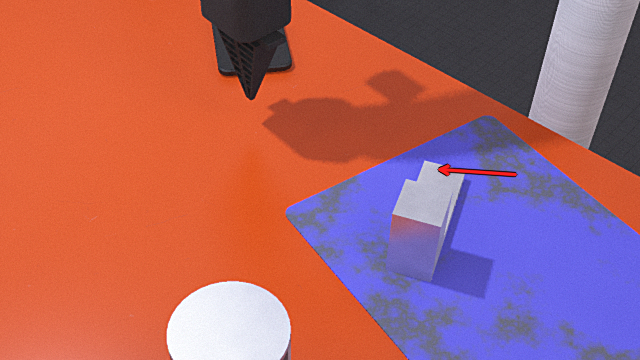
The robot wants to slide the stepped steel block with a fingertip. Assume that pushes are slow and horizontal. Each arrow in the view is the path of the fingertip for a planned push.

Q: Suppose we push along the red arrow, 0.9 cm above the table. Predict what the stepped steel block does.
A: It slides, and turns counterclockwise by about 15° (seen from above).
